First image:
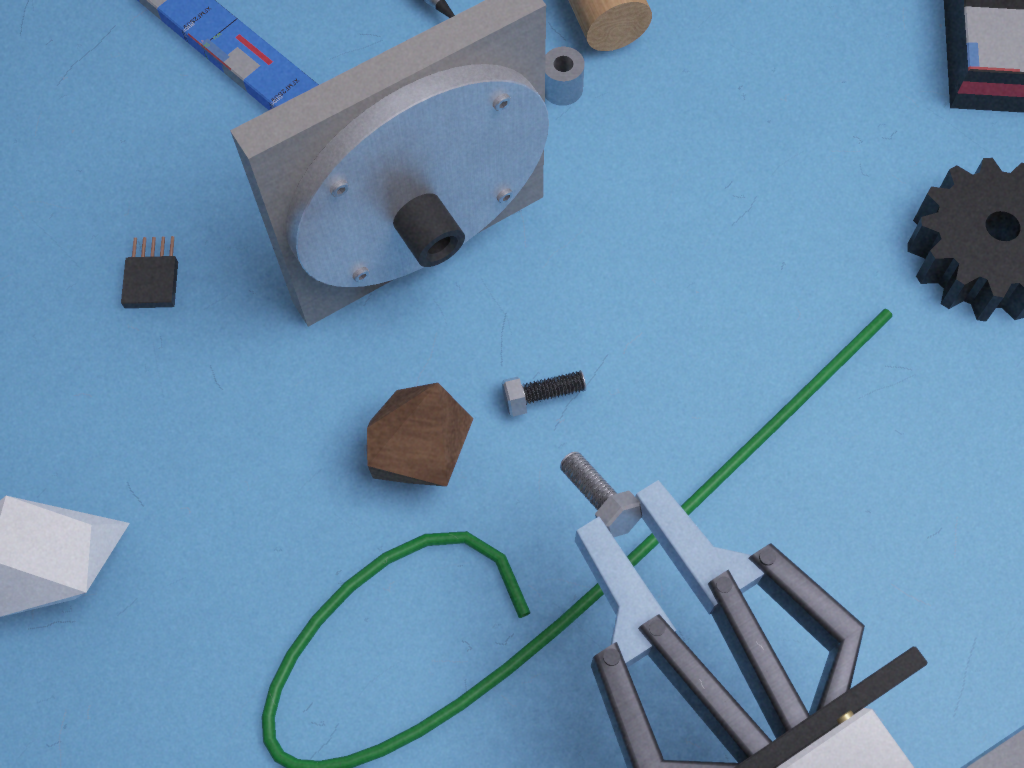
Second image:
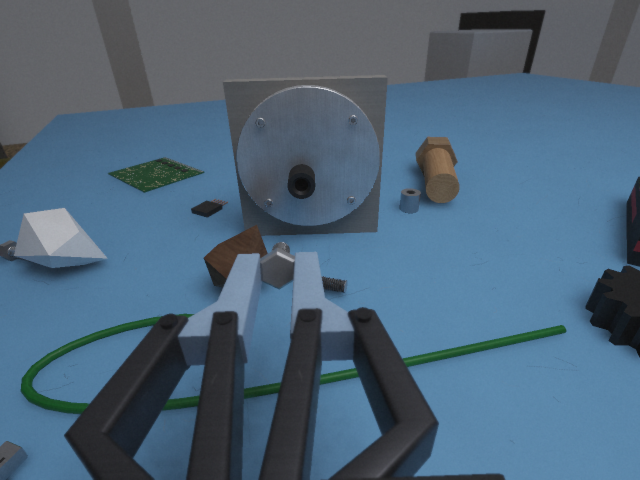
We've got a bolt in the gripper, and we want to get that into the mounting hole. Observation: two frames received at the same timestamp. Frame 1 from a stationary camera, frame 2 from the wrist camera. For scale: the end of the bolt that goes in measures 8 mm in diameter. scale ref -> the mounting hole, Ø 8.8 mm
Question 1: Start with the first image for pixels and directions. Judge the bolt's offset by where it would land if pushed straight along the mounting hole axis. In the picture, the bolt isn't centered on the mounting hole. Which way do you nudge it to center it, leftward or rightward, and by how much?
Rightward, 5 mm
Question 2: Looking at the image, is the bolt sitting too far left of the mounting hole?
Yes
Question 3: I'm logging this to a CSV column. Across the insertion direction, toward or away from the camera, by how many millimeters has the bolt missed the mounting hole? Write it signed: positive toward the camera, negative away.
8
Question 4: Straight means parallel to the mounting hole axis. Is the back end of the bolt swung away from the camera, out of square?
No
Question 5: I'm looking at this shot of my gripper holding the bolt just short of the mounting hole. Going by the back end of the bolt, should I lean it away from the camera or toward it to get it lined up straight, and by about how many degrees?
Away from the camera, 16°
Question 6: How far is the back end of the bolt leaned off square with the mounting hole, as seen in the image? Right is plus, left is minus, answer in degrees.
7°
